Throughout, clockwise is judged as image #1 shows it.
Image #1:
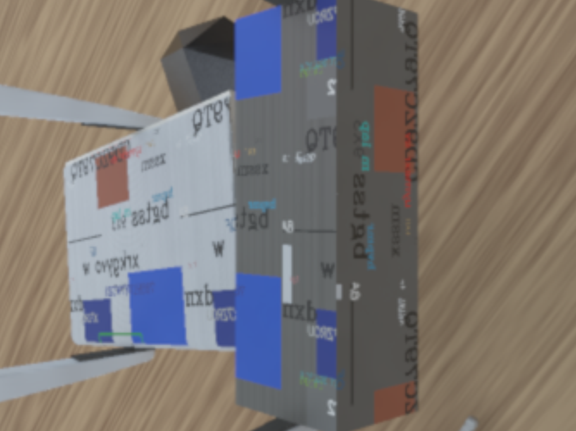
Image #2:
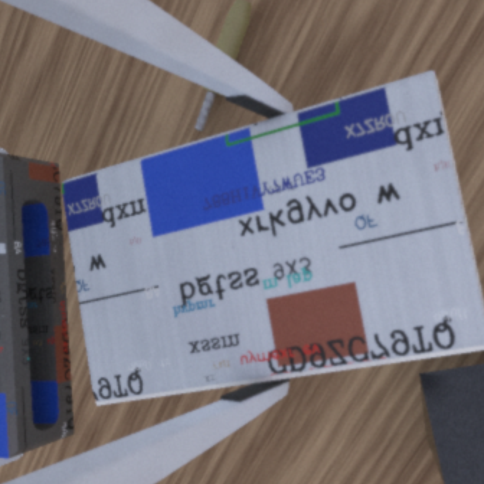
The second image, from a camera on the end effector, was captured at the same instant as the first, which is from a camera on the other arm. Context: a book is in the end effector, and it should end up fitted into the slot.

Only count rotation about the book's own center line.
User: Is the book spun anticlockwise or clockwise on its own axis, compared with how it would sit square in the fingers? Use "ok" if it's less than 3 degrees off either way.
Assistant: ok
